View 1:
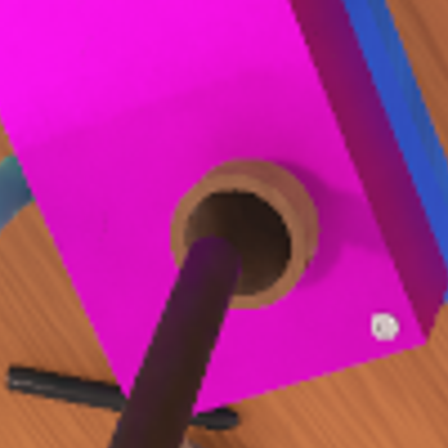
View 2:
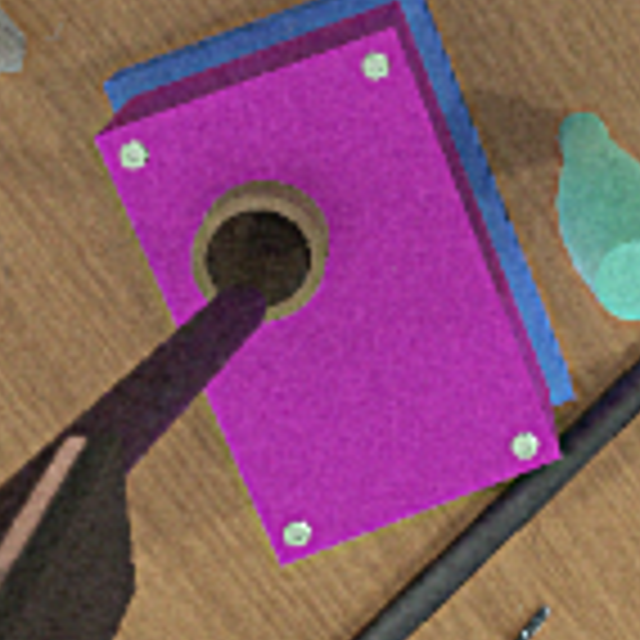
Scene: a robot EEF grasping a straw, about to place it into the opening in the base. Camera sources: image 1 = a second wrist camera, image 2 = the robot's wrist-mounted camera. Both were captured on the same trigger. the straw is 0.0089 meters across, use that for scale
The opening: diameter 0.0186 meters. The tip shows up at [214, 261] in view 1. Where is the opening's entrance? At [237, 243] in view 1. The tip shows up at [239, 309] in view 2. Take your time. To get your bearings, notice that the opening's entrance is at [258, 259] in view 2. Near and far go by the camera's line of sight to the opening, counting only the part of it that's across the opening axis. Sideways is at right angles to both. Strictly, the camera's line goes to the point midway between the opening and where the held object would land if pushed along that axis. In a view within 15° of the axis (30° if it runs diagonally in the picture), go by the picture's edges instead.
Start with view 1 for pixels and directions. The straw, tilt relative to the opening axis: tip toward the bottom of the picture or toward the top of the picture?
up

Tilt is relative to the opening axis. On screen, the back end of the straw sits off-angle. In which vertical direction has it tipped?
Down

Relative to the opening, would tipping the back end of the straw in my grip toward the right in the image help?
No

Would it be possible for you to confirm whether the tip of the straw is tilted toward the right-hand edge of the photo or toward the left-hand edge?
It is tilted toward the left-hand edge.

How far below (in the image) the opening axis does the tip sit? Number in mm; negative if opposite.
-2.8
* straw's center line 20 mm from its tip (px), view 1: [188, 329]
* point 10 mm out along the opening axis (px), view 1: [220, 263]
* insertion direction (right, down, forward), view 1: [0.03, -0.29, 0.96]
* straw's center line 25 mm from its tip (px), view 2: [203, 345]
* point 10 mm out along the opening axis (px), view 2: [251, 278]
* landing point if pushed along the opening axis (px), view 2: [252, 274]
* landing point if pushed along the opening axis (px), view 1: [242, 227]

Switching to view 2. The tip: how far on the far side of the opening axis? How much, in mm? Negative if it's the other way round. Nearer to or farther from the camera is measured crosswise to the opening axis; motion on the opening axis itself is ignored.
3.0

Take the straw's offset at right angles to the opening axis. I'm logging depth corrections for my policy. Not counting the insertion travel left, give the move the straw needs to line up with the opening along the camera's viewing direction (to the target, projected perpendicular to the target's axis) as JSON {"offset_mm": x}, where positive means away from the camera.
{"offset_mm": -3.0}

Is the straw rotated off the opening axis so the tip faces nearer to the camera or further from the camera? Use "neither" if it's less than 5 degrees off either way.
further

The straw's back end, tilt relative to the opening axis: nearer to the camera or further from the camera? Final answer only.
nearer
